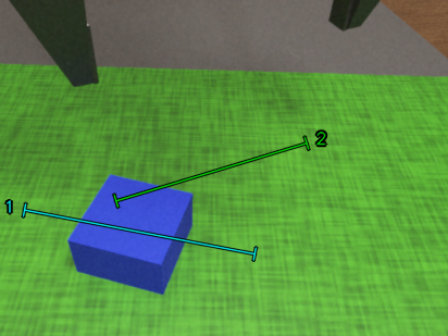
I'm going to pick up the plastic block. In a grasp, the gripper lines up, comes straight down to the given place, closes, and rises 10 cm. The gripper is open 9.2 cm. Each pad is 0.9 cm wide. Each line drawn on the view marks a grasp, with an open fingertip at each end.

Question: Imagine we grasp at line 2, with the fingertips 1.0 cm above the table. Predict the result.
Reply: A finger hits the plastic block on the way in.
